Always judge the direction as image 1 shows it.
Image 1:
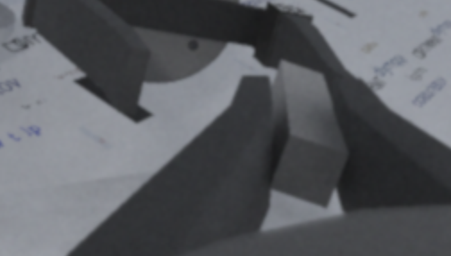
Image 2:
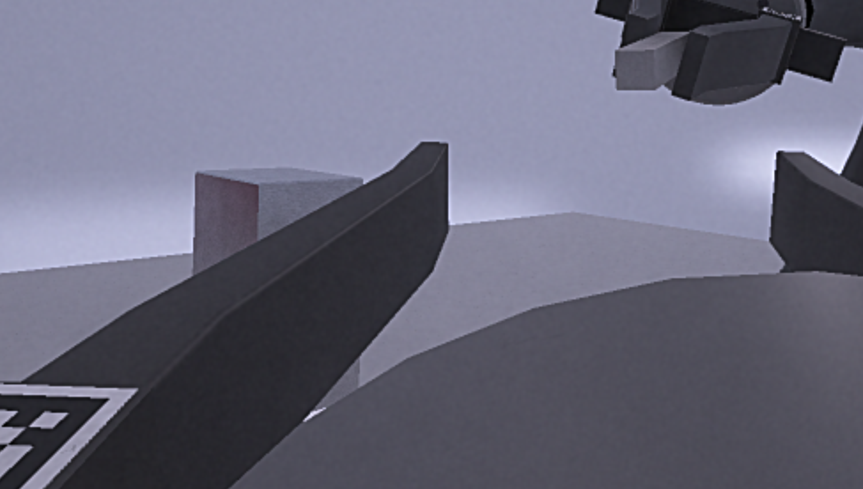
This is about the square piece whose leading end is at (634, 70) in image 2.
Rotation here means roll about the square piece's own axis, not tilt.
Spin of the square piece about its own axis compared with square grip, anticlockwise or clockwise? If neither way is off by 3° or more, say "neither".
Clockwise

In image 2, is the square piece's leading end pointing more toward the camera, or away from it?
Toward
